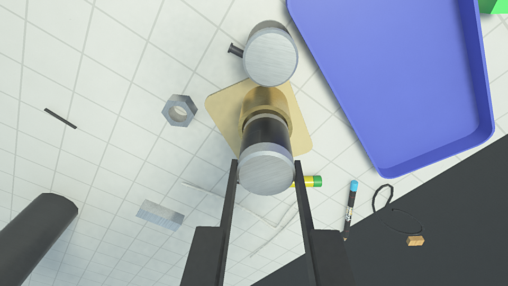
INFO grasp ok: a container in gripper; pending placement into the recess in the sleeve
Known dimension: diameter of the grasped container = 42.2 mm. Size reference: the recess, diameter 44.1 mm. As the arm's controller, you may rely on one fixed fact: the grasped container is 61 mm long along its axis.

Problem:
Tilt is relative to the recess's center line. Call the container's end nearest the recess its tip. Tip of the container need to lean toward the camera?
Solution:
Yes

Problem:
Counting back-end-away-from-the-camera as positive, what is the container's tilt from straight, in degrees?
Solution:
-2.2 degrees
